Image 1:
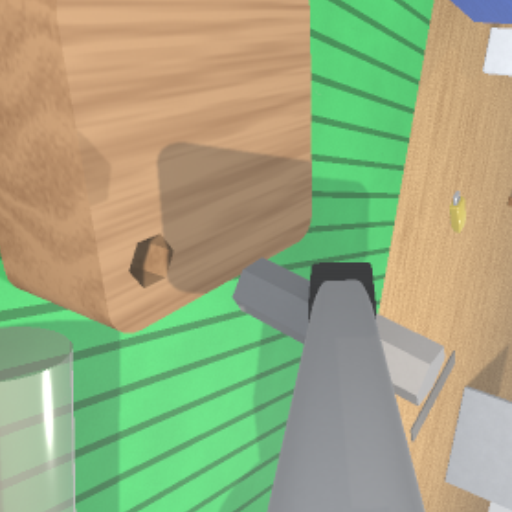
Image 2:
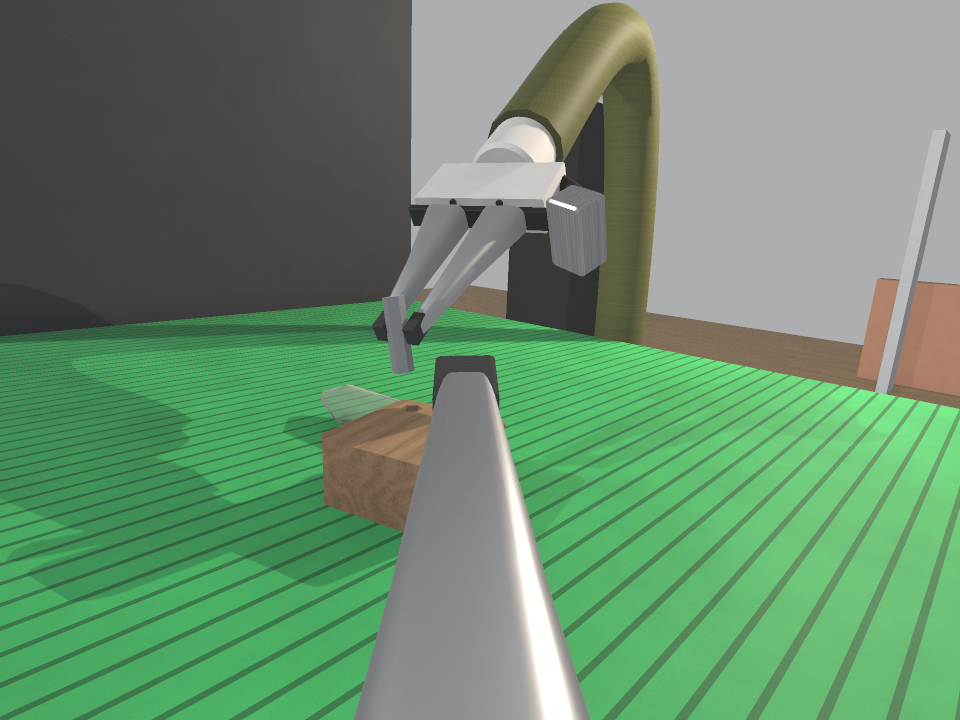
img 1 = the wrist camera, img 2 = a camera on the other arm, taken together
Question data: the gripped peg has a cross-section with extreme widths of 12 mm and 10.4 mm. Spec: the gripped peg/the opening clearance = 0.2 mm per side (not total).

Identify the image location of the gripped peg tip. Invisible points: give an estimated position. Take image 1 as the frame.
(251, 283)

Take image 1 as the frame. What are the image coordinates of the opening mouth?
(152, 260)

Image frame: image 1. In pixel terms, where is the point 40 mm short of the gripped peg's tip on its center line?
(423, 372)

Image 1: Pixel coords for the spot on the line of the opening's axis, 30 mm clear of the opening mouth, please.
(262, 297)

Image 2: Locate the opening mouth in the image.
(411, 408)

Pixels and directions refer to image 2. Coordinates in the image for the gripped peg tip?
(403, 371)

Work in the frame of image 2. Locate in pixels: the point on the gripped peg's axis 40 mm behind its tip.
(393, 299)

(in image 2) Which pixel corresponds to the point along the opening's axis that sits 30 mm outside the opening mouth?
(412, 357)

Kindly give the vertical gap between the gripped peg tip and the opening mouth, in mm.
22.6 mm

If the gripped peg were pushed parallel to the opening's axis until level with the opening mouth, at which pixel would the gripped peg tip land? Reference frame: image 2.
(403, 410)

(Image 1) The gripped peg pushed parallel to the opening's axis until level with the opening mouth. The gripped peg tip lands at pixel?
(172, 258)

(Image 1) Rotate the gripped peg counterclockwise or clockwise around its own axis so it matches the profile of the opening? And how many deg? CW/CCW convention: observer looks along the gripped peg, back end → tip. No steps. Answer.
Clockwise, 4°

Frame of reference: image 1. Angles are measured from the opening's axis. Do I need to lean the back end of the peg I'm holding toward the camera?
Yes.

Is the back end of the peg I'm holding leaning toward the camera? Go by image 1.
No.

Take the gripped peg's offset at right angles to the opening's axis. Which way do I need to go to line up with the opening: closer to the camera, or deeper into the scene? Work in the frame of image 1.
Closer to the camera.
